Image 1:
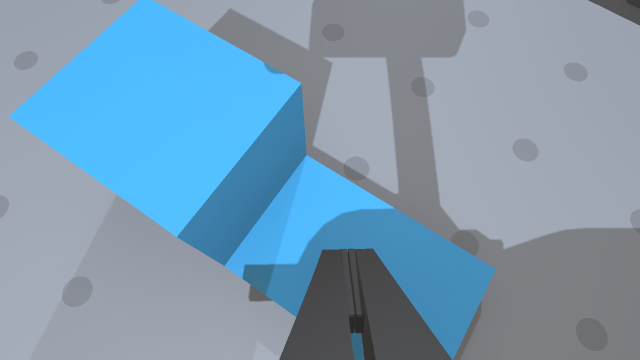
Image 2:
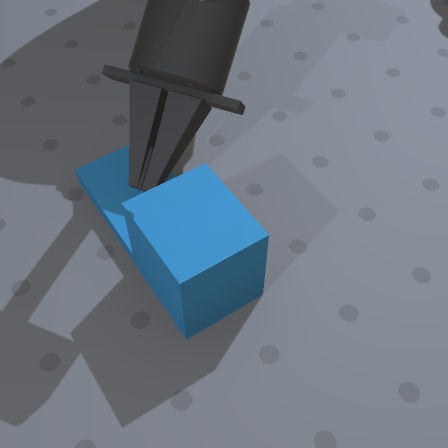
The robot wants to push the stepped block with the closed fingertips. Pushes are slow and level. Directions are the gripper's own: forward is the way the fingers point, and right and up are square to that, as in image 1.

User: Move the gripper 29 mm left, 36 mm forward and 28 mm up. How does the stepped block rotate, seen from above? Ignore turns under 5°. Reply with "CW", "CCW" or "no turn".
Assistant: CCW

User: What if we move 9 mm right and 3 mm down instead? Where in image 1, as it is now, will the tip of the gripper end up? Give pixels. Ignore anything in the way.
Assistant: (372, 262)

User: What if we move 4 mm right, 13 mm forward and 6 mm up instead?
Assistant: (354, 218)

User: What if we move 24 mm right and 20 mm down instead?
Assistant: (411, 297)

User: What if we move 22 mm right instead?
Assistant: (411, 255)
